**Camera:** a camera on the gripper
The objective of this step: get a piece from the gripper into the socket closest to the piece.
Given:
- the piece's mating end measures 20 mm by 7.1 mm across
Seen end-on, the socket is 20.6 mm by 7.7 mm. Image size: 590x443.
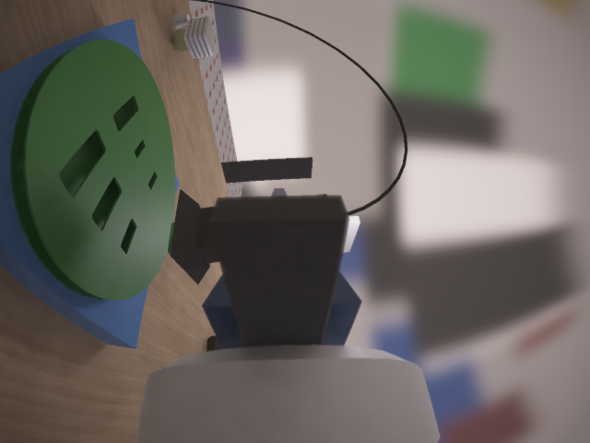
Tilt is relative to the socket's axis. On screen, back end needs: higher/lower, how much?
Lower, 5°

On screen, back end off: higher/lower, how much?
Higher, 5°

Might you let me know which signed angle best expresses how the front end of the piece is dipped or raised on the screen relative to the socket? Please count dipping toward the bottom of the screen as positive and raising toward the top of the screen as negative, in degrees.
+5°

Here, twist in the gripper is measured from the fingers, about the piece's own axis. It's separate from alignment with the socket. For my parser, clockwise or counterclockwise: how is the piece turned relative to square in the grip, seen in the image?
counterclockwise

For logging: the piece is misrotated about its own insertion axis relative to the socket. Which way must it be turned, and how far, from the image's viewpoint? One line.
clockwise 7 degrees

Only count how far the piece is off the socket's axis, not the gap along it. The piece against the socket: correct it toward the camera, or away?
toward the camera

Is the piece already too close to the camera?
No

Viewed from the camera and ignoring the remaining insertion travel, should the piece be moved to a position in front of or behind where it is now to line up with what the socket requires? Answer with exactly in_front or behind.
in_front

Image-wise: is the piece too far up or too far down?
Too far down
